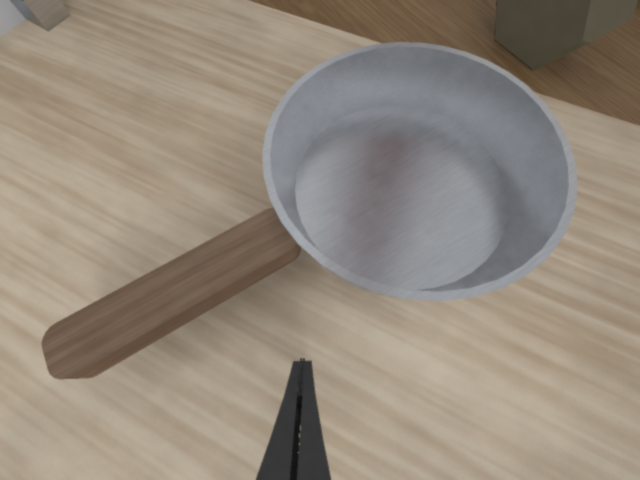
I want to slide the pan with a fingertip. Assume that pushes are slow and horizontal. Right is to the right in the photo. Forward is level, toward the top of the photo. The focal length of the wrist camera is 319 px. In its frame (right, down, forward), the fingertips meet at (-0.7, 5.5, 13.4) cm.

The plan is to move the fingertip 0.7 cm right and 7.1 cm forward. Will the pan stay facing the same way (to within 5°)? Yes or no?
No

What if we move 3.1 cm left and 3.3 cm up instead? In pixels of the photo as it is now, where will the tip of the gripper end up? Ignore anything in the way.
(200, 372)

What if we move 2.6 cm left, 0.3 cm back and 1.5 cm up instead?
(231, 379)

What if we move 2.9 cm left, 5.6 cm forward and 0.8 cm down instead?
(249, 253)
